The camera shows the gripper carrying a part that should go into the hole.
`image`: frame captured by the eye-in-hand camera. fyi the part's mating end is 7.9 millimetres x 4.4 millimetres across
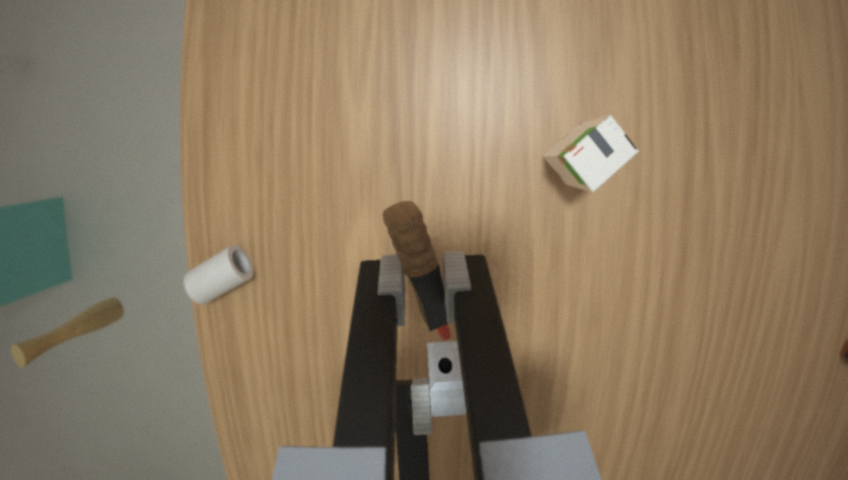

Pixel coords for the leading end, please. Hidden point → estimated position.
(444, 333)

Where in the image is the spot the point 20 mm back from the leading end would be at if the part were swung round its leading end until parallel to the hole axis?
(443, 287)

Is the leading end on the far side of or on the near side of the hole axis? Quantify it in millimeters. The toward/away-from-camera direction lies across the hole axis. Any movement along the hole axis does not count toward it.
0 mm

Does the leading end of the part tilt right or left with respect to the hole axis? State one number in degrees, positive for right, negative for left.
15

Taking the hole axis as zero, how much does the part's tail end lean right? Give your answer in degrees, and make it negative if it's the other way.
-15

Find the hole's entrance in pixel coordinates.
(445, 365)

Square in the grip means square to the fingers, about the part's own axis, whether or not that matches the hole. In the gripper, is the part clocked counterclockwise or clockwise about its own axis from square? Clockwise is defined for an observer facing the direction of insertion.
Counterclockwise

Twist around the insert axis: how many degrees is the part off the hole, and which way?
15°, counterclockwise

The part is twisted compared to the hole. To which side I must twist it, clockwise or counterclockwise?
Clockwise

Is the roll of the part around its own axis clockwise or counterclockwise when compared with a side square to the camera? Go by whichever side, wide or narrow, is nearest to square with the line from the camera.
Counterclockwise

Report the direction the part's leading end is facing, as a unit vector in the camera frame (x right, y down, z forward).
[0.29, 0.84, 0.46]
